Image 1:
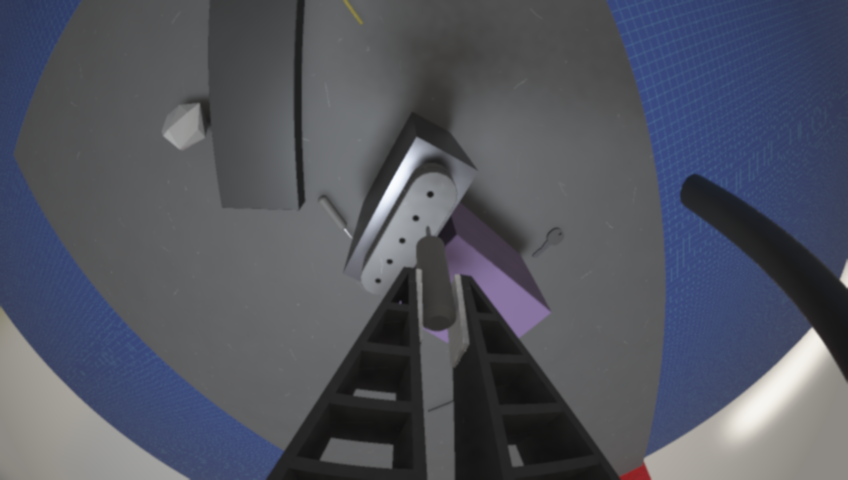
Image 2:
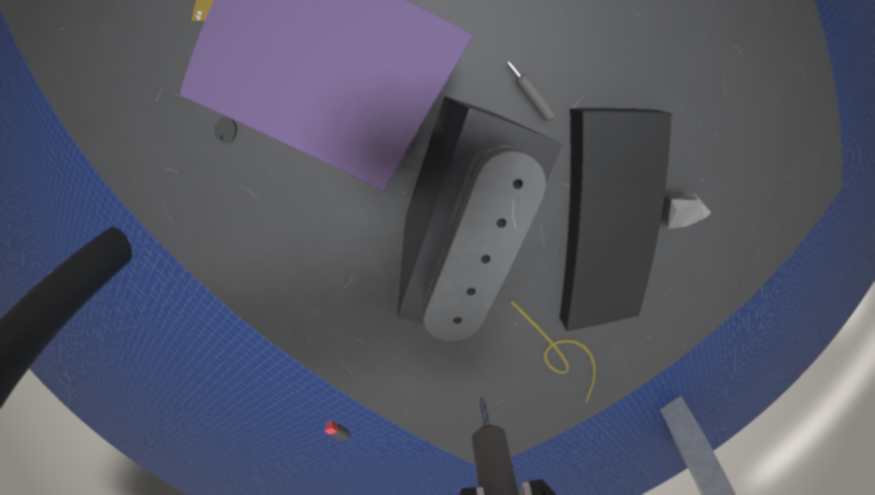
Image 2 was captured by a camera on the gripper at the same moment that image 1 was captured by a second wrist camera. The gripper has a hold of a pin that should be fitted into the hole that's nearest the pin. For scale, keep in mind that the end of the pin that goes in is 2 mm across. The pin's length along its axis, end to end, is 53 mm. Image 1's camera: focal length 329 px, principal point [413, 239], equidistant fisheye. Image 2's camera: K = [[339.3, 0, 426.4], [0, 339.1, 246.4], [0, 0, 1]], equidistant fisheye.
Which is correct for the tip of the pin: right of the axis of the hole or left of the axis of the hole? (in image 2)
Right
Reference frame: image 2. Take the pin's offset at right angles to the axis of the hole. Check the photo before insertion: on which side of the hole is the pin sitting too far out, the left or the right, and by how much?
The right, 3.9 mm
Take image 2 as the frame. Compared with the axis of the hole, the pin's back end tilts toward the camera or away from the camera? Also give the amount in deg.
Toward, 2 degrees
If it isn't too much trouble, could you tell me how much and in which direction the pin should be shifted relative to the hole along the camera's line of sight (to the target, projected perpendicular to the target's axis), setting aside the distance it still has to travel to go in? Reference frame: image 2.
1.6 mm toward the camera
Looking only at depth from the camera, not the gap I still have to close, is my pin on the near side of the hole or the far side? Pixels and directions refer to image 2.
It's on the far side.
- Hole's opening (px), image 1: [430, 194]
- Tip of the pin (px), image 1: [427, 225]
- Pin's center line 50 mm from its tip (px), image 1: [437, 316]
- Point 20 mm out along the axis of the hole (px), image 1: [433, 210]
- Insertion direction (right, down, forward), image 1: [-0.03, -0.48, 0.88]
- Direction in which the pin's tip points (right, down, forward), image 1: [-0.02, -0.52, 0.86]
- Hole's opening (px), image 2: [457, 320]
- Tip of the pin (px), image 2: [481, 395]
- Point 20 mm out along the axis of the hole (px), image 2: [463, 355]
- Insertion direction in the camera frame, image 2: [-0.03, -0.46, 0.89]
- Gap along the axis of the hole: 38.3 mm
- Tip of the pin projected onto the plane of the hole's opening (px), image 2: [467, 321]
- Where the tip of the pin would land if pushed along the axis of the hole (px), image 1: [422, 191]
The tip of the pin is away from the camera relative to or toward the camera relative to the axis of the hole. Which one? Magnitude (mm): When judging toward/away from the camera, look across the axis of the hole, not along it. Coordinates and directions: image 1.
Toward, 2.3 mm
